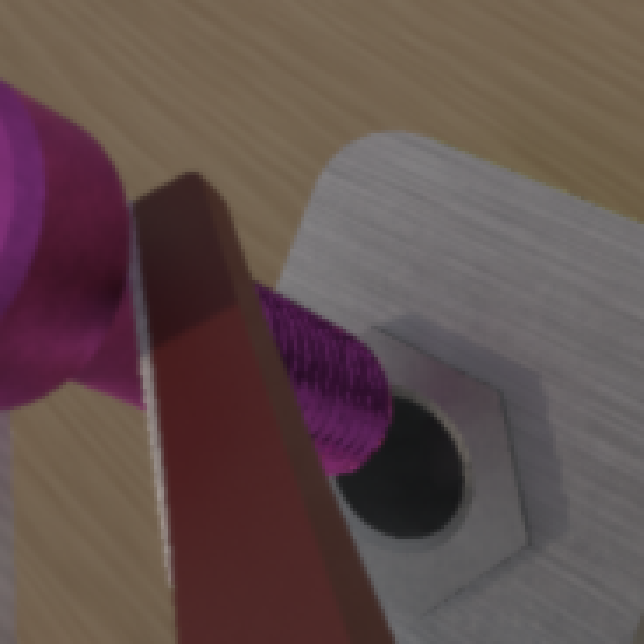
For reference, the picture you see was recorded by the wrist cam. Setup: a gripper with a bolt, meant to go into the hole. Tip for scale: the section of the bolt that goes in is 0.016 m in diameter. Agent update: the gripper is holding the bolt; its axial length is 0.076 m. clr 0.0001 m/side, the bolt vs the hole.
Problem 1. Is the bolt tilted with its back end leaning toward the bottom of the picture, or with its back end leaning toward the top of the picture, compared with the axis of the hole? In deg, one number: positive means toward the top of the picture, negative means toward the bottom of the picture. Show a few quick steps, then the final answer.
Leading end at (326, 398)
50 mm back along its center line: (85, 289)
If it were straight, that would be at (134, 404)
The difference has a component of 122.7 px toward the top of the picture
At about 12.36 px/mm, that's 122.7 / 12.36 = 9.9 mm
Its back end leans asin(9.9 / 50) = 11° that way, so its leading end points toward the bottom of the picture
=> 11

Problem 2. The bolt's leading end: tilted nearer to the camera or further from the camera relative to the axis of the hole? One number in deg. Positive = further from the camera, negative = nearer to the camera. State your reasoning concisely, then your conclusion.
Leading end at (326, 398)
50 mm back along its center line: (85, 289)
If it were straight, that would be at (134, 404)
The difference has a component of 37.6 px further from the camera
At about 10.32 px/mm, that's 37.6 / 10.32 = 3.6 mm
Its back end leans asin(3.6 / 50) = 4° that way, so its leading end points nearer to the camera
=> -4

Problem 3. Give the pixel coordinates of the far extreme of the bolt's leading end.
(267, 406)

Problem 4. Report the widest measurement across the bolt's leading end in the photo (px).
138

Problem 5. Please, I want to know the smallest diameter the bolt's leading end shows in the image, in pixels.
121

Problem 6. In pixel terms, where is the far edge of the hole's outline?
(329, 472)

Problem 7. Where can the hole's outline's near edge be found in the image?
(459, 460)

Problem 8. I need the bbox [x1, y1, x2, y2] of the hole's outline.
[327, 395, 461, 540]

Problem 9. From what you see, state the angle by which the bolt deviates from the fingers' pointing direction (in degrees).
69

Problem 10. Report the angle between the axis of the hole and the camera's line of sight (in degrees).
16

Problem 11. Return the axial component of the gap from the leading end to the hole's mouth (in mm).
23.5

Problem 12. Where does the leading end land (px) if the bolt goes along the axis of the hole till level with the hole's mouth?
(387, 396)
